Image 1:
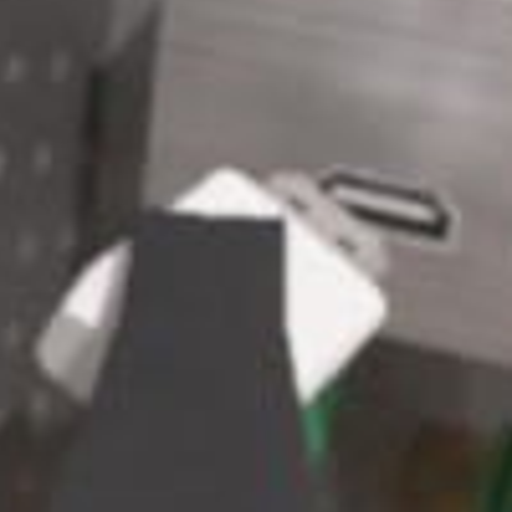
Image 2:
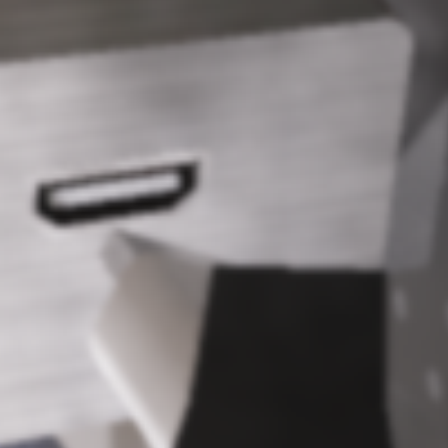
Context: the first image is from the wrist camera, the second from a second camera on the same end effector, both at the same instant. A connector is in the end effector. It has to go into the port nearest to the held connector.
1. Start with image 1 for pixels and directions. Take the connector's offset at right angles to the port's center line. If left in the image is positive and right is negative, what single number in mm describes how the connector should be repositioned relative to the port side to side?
-2.0 mm

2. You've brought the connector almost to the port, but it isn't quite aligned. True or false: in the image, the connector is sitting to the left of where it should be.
True

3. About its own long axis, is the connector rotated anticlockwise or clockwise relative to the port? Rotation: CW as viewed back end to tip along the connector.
Clockwise

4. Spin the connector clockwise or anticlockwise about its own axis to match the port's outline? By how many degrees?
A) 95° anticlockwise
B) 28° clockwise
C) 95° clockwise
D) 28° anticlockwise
D

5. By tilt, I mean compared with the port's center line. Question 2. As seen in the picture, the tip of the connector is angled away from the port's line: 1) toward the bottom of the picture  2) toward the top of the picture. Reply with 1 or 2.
2

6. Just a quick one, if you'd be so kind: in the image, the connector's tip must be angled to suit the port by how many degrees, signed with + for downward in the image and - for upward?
+8°
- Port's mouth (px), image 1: [381, 206]
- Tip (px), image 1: [331, 220]
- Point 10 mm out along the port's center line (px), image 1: [348, 237]
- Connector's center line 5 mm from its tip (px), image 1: [307, 242]
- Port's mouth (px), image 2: [117, 195]
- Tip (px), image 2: [169, 271]
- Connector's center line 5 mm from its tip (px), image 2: [192, 300]
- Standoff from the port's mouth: 9.5 mm
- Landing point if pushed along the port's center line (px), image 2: [140, 202]
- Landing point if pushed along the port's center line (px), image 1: [363, 191]

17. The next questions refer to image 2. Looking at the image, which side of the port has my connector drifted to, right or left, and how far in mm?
Right, 1.5 mm

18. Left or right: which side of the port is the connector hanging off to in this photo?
right
